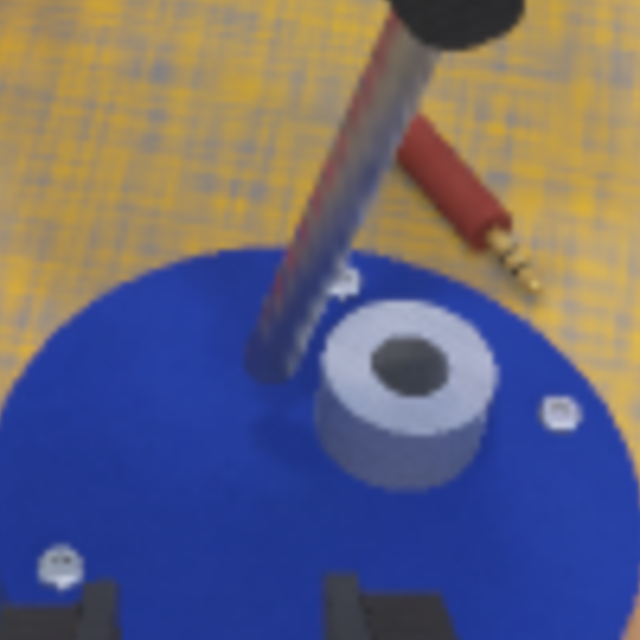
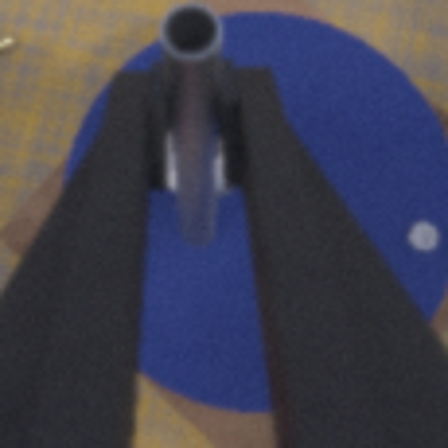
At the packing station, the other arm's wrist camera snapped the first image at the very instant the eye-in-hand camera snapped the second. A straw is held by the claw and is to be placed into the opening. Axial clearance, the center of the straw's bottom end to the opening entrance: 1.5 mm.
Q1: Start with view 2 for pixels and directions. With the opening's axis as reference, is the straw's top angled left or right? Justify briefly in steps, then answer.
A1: Tip at (197, 230)
50 mm back along its center line: (195, 164)
If it were straight, that would be at (159, 208)
The difference has a component of 35.6 px right
At about 6.15 px/mm, that's 35.6 / 6.15 = 5.8 mm
Its top leans asin(5.8 / 50) = 7° that way, so its tip points left
=> Right
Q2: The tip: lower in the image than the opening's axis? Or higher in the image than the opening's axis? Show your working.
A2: Tip at (197, 230), opening at (197, 141)
Gap along the axis ≈ 1.5 mm
Pushed straight in, it lands at (198, 231)
Its miss has a component of 89.7 px toward the bottom of the picture
Scale that way ≈ 4.79 px/mm
Offset = 89.7 / 4.79 = 18.7 mm
=> Lower
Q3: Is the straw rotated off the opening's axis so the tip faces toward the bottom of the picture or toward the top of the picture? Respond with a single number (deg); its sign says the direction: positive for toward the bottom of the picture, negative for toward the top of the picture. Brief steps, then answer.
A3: Tip at (197, 230)
50 mm back along its center line: (195, 164)
If it were straight, that would be at (159, 208)
The difference has a component of 44.3 px toward the top of the picture
At about 6.22 px/mm, that's 44.3 / 6.22 = 7.1 mm
Its top leans asin(7.1 / 50) = 8° that way, so its tip points toward the bottom of the picture
=> 8
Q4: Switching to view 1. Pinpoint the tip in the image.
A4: (268, 362)
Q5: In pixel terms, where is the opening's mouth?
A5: (410, 365)
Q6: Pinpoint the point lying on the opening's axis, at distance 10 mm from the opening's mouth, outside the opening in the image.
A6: (421, 315)
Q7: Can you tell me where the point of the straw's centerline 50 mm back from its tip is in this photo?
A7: (377, 117)
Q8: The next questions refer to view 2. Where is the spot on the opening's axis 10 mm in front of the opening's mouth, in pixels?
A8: (191, 134)
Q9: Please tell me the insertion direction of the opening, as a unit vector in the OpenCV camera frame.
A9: [0.17, 0.23, 0.96]
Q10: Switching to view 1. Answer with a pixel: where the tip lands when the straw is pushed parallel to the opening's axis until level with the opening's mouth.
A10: (267, 369)
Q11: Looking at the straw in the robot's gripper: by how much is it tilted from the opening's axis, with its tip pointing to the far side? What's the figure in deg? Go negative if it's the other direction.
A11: 4
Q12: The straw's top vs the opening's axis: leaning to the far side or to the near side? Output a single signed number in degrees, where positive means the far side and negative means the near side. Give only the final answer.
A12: -4
